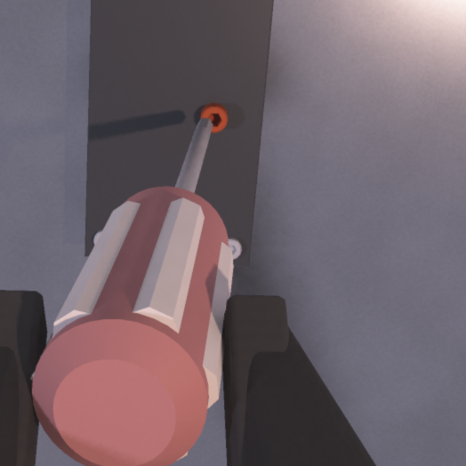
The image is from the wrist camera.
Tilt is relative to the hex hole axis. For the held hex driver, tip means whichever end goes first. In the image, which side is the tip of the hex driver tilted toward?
Right

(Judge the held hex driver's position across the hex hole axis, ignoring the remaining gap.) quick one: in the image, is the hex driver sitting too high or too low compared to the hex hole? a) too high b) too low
a

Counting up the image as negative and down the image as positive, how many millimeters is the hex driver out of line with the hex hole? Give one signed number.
-1.3 mm

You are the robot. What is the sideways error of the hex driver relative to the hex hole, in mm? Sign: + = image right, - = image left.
-2.3 mm
